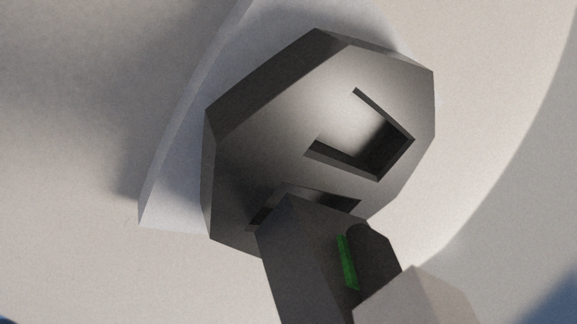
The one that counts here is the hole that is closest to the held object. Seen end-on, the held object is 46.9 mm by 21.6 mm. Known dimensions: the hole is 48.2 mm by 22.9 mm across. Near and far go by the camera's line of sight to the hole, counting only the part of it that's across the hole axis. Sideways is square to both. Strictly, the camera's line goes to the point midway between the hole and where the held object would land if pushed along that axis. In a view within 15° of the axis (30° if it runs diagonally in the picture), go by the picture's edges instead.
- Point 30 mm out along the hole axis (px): (346, 273)
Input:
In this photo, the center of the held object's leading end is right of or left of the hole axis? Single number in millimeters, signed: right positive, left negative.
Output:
-0.4
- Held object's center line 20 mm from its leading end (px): (335, 265)
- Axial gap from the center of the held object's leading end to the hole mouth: 5.8 mm
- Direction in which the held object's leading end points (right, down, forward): [-0.29, -0.57, 0.77]
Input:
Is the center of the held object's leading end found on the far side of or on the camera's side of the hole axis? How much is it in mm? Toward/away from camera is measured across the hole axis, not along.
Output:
Far side, 0.5 mm
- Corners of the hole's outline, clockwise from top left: (283, 186), (357, 202), (327, 232), (249, 228)
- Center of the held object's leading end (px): (315, 226)
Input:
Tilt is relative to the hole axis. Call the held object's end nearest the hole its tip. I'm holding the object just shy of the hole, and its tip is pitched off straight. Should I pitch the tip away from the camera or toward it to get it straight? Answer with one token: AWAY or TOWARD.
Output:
TOWARD
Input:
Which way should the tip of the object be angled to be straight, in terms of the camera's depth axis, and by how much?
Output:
Toward the camera, 9.1°
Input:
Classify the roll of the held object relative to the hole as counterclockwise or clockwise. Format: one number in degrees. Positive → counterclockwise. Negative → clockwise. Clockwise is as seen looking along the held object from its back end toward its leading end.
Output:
-1.0
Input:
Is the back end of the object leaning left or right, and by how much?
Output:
Left, 4.2°
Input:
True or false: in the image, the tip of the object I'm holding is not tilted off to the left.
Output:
True
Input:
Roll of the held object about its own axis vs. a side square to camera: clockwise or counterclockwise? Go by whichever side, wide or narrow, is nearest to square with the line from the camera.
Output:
Counterclockwise
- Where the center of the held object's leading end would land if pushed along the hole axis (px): (309, 215)
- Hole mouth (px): (309, 214)
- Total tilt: 10.0°
